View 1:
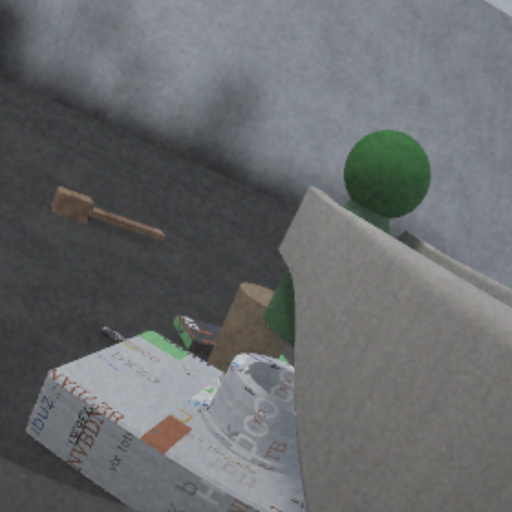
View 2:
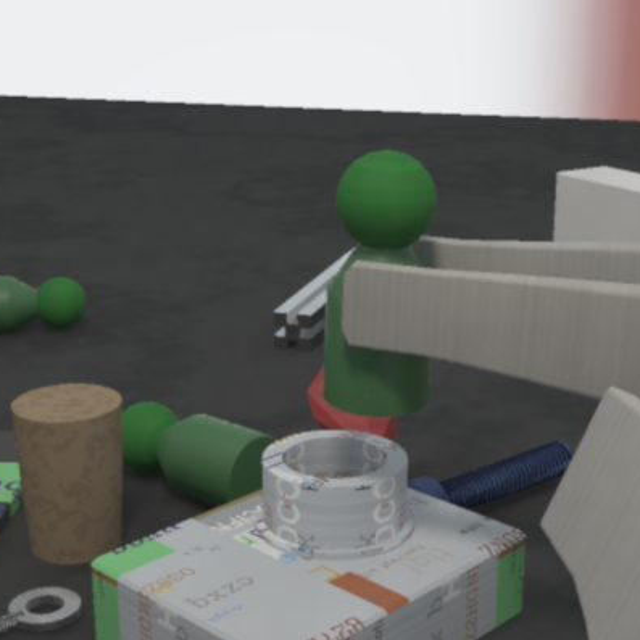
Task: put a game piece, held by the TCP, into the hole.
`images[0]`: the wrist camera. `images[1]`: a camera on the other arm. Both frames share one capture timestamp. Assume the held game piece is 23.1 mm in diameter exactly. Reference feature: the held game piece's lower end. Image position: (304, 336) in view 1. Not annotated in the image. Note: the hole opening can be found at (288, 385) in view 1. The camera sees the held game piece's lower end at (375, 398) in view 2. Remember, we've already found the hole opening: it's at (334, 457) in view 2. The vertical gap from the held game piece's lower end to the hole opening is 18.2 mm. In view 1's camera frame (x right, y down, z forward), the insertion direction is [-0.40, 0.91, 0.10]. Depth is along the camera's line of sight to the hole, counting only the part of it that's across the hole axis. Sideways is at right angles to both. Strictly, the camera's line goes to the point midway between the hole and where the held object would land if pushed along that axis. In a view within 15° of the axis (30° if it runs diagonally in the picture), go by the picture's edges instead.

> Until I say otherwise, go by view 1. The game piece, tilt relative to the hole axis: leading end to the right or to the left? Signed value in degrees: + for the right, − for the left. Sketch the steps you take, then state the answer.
Leading end at (304, 336)
50 mm back along its center line: (398, 150)
If it were straight, that would be at (394, 148)
The difference has a component of 4.6 px to the right
At about 4.22 px/mm, that's 4.6 / 4.22 = 1.1 mm
Its top leans asin(1.1 / 50) = 1° that way, so its leading end points to the left
So: -1
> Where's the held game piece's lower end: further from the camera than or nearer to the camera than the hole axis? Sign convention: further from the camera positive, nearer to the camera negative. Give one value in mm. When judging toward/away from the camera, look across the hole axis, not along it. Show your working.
View 1: leading end at (304, 336), hole at (288, 385)
View 2: leading end at (375, 398), hole at (334, 457)
Let g be the gap along the axis, d the offset away from view 1's camera, and s the offset to the right in view 1
s ≈ -2.3 mm
In view 1 it looks 12.4 mm out along the axis: 0.94 g + 0.35 d = 12.4
In view 2 it looks 8.8 mm across the axis (right is positive): -0.77 d + 0.64 s = 8.8
Solving: g = 18.2 mm, d = -13.3 mm
So: -13.3
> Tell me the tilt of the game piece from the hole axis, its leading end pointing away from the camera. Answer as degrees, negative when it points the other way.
2
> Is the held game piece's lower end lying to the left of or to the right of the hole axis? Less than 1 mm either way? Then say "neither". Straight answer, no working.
Left
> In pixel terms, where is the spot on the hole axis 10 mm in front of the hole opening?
(304, 354)
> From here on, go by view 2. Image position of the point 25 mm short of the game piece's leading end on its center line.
(381, 288)
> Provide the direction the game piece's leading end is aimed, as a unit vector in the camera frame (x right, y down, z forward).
[-0.03, 0.95, 0.31]
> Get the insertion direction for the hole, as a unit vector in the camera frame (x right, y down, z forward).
[0.01, 0.95, 0.30]
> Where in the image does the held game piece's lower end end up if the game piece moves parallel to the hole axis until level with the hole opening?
(374, 475)
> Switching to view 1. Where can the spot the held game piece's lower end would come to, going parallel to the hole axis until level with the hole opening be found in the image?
(271, 397)
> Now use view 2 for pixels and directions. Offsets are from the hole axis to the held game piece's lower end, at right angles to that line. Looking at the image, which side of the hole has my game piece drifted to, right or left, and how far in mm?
Right, 9.0 mm
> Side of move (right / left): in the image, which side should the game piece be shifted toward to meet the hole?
Left
